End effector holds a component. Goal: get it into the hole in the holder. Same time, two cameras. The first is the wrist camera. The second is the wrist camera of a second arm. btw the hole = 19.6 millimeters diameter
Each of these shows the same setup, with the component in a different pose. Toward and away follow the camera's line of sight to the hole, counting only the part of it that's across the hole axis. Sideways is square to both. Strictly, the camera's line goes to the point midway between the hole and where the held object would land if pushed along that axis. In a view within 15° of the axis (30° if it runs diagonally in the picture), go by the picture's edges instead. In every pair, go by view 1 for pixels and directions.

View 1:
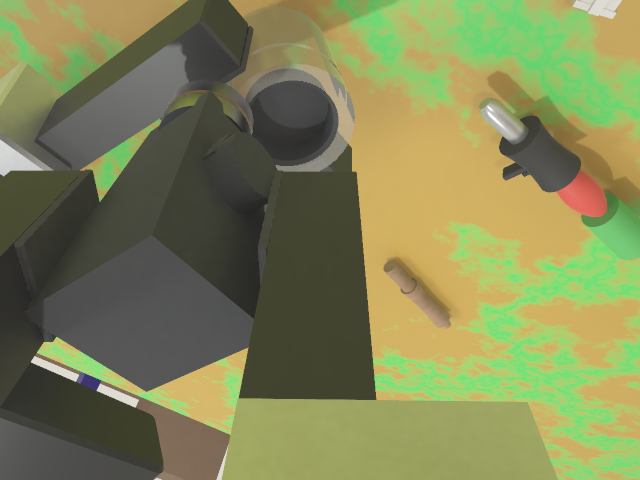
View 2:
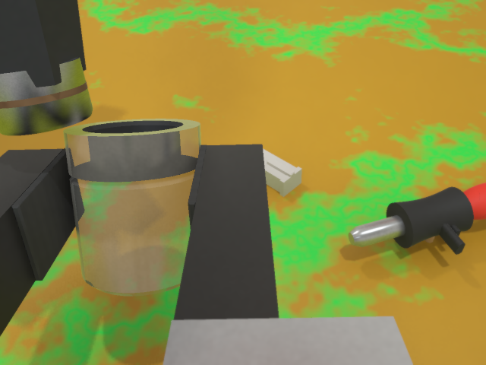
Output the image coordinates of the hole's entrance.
(290, 125)
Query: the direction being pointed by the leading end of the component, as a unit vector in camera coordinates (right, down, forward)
[0.02, -0.68, 0.73]

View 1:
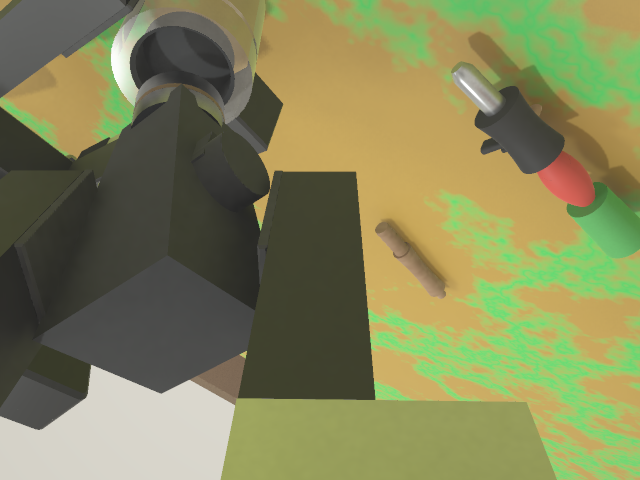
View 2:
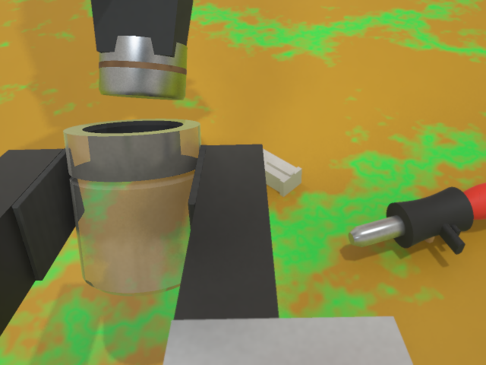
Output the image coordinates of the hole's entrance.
(182, 74)
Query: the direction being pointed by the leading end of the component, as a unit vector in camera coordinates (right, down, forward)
[-0.12, -0.74, 0.66]
